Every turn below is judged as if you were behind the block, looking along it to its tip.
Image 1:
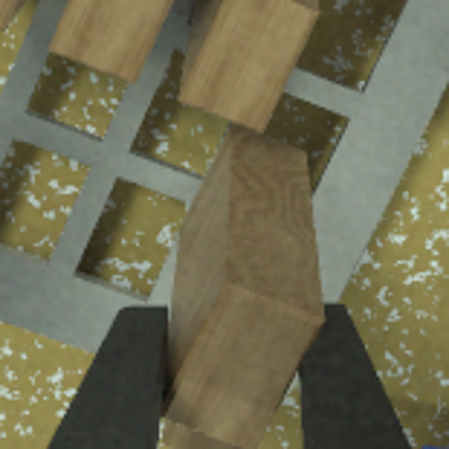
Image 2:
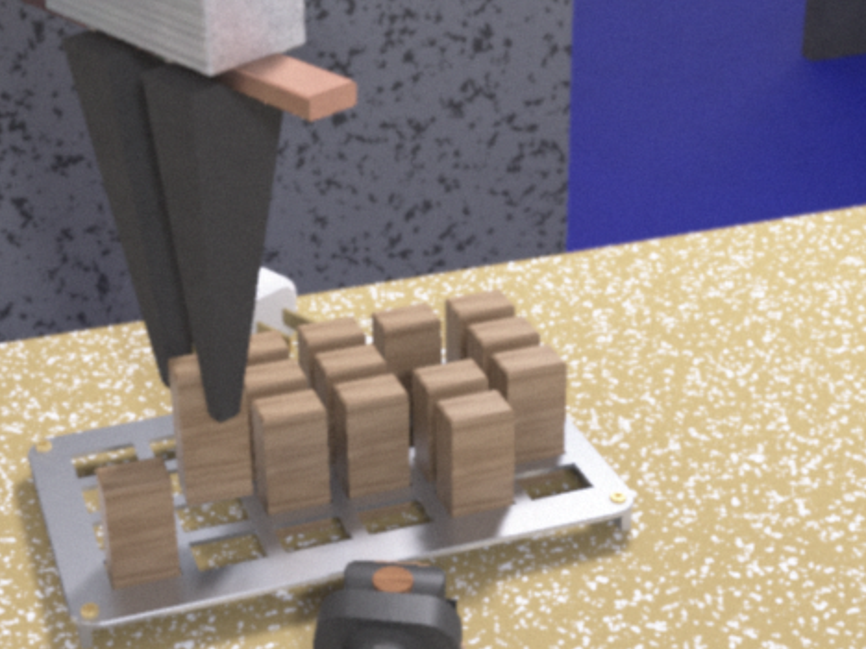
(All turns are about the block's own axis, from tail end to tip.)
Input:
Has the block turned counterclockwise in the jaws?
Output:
no
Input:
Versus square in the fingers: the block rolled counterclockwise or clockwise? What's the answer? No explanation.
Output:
clockwise
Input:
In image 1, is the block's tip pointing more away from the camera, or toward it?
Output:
away
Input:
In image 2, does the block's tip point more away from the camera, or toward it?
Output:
away
